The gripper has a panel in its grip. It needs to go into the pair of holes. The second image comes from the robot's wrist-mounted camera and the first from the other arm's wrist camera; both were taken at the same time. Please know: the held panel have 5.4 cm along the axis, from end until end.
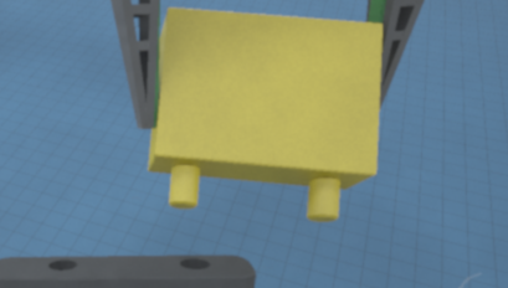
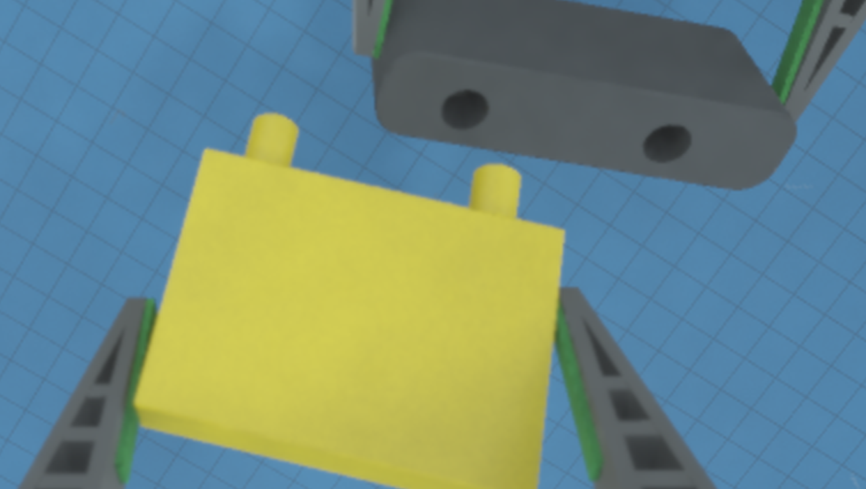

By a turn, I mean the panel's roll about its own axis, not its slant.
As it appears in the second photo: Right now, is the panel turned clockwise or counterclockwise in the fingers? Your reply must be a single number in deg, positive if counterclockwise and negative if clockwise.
-9.2
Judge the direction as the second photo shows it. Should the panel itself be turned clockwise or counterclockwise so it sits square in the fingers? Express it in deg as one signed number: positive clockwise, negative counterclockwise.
-9.2
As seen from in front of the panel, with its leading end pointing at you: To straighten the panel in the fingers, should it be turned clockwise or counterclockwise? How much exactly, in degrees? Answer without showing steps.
9.2 degrees clockwise
